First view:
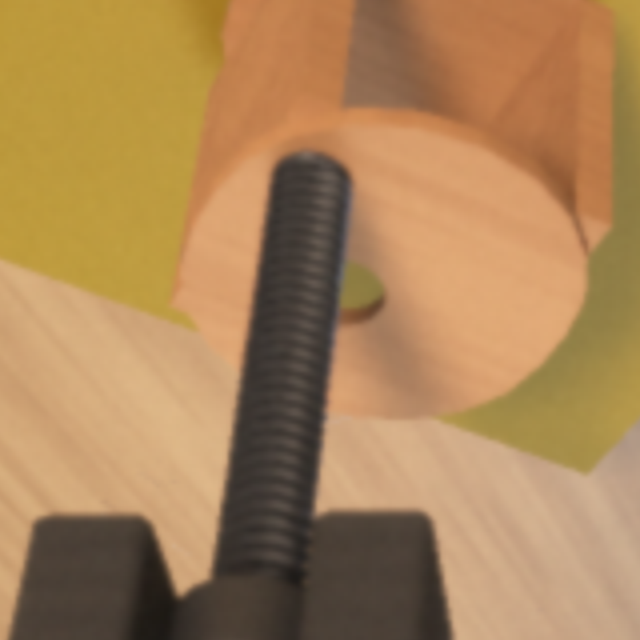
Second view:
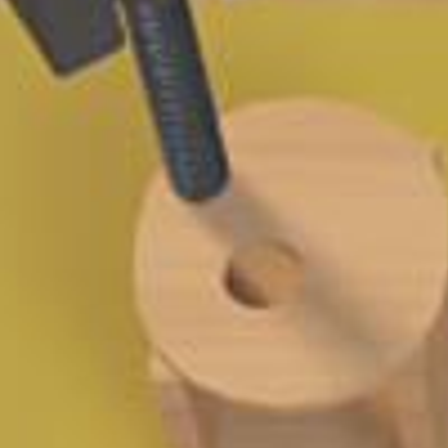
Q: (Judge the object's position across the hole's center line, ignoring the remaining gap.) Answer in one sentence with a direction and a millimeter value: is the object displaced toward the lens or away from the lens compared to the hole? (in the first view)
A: It is displaced 11.5 mm toward the lens.
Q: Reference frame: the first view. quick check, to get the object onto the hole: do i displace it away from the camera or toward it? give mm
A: away from the camera, 11.5 mm
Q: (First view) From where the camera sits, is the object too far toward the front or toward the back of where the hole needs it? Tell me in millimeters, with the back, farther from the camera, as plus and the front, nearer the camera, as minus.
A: -11.5 mm
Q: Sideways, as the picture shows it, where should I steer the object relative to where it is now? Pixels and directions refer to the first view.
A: Further right
